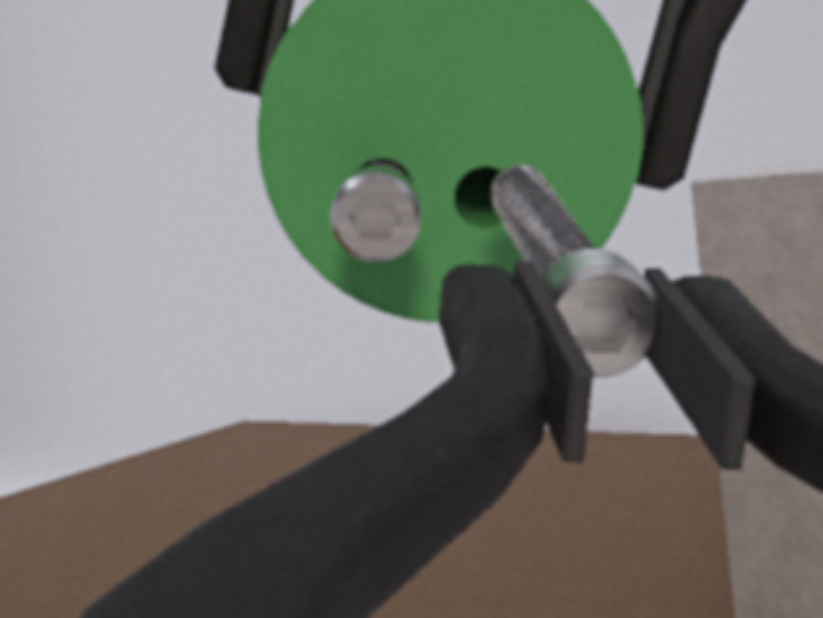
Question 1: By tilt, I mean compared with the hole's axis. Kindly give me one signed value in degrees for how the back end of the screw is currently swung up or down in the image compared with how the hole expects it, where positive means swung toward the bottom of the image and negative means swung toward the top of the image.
+3.1°

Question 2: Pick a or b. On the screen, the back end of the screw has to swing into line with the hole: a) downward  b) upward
b

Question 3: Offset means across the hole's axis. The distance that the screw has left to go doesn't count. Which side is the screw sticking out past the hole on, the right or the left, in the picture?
right

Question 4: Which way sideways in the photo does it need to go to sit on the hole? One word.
left

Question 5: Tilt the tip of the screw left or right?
Right

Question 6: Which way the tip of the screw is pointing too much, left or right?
It points too much to the left.

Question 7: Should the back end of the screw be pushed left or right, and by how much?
Left, 6.1°

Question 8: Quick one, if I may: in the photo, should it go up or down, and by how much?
Down, 2.8 mm

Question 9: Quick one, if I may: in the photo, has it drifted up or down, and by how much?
Up, 2.8 mm
